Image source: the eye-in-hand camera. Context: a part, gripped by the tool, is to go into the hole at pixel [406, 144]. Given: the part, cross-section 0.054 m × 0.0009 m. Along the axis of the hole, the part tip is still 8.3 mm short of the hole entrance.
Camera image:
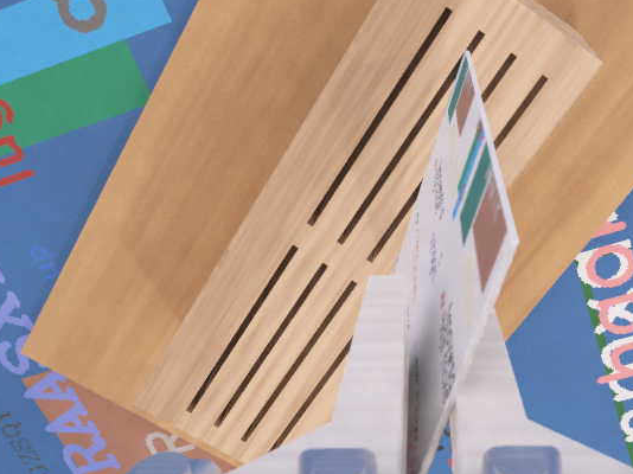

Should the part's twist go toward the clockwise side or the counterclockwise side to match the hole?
clockwise

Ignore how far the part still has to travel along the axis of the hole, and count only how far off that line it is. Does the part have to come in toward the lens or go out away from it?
in

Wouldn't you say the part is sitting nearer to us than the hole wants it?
No

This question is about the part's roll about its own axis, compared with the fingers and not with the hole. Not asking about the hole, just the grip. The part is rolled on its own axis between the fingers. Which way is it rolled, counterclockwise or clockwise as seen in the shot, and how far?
Clockwise, 18°

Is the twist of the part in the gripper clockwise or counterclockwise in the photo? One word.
clockwise

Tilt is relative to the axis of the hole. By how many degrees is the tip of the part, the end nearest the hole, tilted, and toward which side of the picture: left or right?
3° to the left

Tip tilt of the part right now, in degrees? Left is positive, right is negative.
+3°

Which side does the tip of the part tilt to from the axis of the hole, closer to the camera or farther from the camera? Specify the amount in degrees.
1° closer

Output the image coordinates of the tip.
(424, 180)

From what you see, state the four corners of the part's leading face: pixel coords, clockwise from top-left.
(462, 56), (467, 58), (392, 288), (388, 287)

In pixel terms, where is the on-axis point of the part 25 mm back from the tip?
(425, 230)

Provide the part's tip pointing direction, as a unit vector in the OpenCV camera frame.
[0.00, -0.46, 0.89]

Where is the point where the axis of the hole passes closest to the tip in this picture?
(403, 156)

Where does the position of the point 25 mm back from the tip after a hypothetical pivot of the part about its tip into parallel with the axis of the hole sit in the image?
(419, 226)

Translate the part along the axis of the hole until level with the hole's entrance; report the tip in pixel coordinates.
(426, 167)
